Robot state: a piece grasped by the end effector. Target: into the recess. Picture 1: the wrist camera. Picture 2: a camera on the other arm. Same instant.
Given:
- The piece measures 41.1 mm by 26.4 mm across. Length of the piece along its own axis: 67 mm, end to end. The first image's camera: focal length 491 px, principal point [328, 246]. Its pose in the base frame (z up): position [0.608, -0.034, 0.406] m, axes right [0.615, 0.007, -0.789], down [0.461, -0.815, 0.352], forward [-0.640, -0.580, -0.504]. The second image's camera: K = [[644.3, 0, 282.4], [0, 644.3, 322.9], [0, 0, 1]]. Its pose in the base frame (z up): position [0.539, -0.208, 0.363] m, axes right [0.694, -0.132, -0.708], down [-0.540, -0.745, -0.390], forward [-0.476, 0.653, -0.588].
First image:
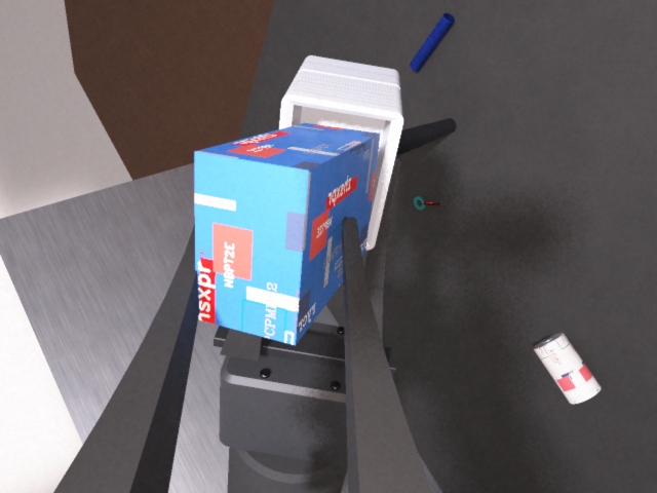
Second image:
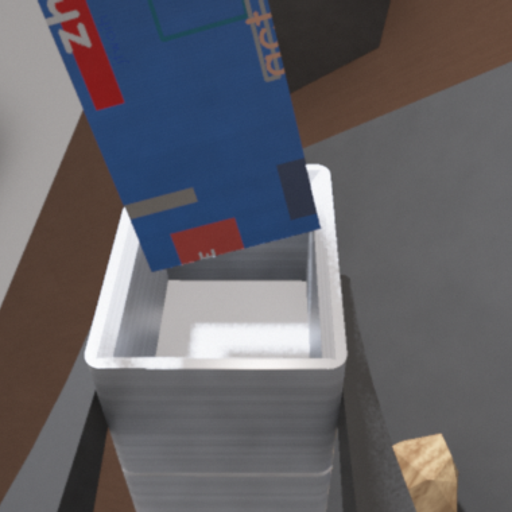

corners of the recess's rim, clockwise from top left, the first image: [292, 106], [391, 123], [365, 241], [280, 227]
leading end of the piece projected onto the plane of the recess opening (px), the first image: [338, 175]

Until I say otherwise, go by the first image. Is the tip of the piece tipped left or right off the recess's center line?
right

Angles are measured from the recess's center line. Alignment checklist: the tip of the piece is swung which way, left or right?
right
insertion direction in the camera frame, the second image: [-0.01, 0.68, 0.73]

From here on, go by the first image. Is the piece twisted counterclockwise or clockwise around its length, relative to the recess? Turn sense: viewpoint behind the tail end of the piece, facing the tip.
counterclockwise

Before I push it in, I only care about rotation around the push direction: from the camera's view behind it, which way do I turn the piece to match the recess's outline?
Clockwise
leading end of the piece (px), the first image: [335, 188]
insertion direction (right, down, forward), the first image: [0.10, -0.55, 0.83]
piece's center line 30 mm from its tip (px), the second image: [178, 16]
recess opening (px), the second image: [225, 250]

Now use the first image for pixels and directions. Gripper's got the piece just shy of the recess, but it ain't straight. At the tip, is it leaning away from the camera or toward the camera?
Away

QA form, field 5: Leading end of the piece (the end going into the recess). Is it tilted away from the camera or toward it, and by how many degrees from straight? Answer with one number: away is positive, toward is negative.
12°
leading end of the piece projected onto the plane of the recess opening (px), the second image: [236, 242]

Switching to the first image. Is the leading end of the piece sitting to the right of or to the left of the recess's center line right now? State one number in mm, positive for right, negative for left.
+2.0

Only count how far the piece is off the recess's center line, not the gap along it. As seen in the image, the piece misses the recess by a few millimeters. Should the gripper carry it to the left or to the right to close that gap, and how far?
To the left, 2.0 mm
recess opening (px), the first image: [331, 179]

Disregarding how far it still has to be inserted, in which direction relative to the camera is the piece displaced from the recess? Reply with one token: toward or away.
toward

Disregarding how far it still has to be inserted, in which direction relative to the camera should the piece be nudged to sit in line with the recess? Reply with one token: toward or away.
away
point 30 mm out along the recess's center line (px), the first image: [323, 221]
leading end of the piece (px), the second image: [234, 196]

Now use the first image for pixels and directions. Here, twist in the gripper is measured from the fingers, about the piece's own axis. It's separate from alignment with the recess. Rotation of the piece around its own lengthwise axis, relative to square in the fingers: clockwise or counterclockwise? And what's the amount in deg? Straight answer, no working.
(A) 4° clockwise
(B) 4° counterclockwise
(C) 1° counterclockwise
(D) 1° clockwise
A
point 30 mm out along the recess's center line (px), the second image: [214, 98]
